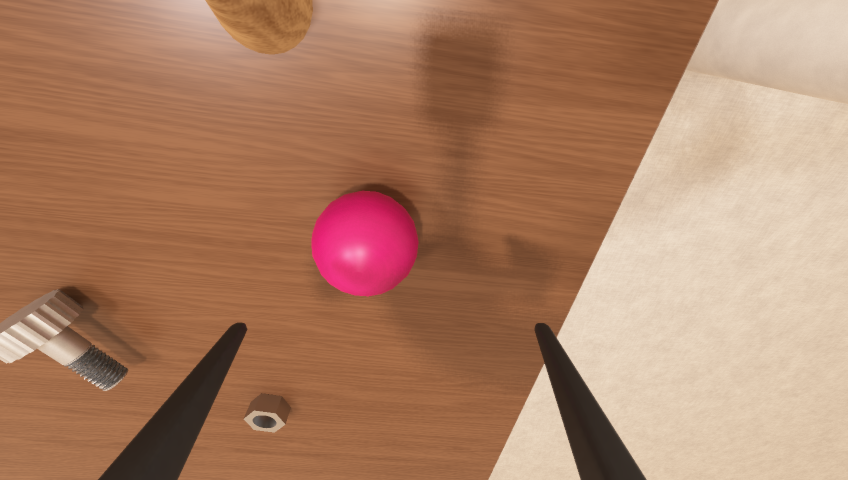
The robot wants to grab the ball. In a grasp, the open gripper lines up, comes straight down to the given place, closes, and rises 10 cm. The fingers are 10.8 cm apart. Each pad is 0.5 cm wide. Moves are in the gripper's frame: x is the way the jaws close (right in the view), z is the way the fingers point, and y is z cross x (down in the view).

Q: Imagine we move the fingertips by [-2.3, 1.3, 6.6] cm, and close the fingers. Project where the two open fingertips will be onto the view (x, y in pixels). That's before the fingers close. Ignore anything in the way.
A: [260, 252] and [456, 253]

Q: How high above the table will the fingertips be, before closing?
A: 3.7 cm

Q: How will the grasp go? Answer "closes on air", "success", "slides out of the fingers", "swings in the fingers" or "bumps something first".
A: success

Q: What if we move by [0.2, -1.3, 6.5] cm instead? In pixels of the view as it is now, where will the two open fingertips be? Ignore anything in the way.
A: [297, 212] and [509, 213]

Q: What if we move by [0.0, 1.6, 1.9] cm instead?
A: [273, 320] and [516, 320]

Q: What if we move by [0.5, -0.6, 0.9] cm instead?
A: [264, 297] and [543, 298]

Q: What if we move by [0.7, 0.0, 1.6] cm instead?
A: [279, 297] and [540, 297]
